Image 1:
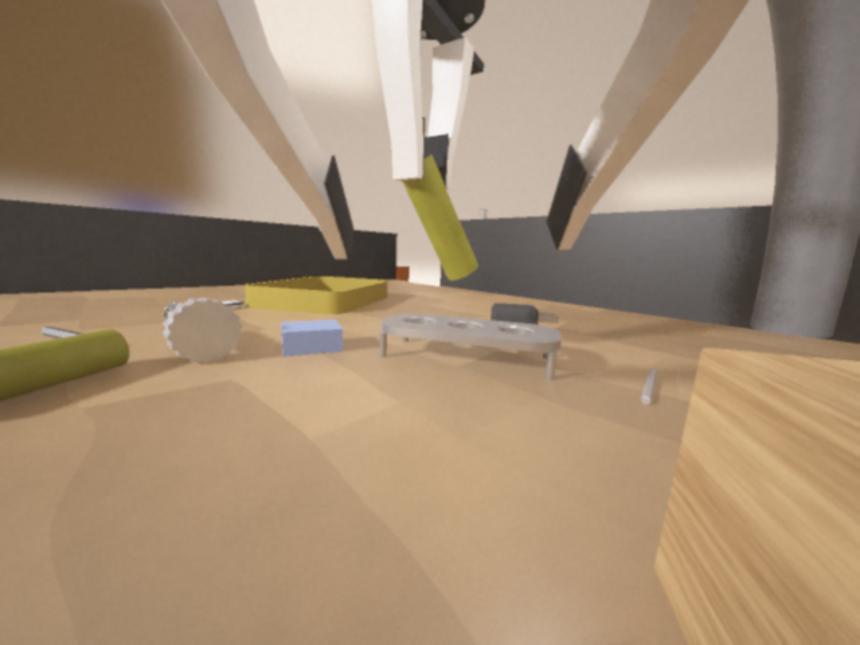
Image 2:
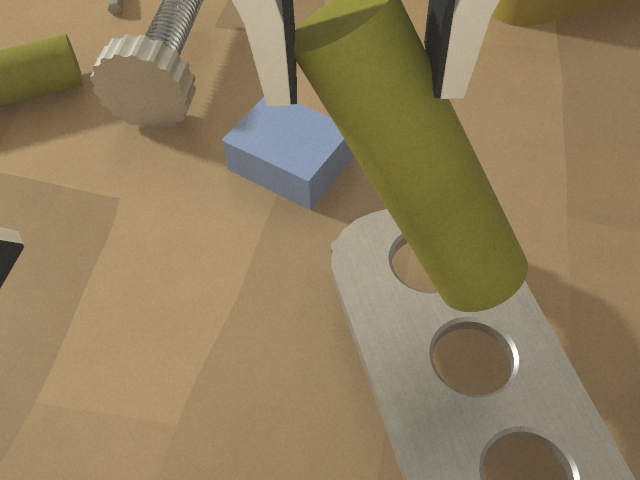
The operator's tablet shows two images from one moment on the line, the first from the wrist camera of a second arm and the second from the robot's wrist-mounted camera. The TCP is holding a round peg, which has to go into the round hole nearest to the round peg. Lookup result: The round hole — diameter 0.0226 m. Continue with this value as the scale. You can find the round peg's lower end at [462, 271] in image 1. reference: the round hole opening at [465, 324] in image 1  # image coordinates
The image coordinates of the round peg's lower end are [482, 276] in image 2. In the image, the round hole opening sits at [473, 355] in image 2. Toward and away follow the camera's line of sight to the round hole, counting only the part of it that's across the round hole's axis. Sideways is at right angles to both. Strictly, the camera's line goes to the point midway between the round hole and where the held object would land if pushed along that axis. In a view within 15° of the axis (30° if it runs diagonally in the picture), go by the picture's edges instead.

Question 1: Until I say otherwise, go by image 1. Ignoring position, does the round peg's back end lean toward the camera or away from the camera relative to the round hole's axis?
toward
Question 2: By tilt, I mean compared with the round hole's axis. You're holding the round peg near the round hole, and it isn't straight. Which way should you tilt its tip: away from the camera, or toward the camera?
toward
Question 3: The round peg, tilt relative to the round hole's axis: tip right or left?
right
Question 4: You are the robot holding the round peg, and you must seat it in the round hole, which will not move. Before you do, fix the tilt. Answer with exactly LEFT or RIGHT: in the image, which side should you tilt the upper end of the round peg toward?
RIGHT
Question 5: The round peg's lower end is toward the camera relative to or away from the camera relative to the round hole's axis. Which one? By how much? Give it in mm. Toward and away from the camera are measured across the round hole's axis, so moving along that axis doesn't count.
2 mm toward
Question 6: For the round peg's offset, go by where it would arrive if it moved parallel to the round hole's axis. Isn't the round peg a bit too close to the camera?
Yes
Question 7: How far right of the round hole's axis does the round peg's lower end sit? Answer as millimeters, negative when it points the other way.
-4
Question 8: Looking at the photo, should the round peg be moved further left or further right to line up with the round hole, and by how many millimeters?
Further right, 4 mm
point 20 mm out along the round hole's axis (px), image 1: [467, 296]
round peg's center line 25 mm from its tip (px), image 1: [447, 237]
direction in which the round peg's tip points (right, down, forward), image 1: [0.43, 0.79, 0.43]
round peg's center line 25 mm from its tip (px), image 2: [441, 200]
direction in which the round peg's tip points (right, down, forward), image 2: [0.49, 0.69, 0.53]
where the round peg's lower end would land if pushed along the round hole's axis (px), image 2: [460, 346]
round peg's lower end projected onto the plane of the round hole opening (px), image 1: [459, 324]
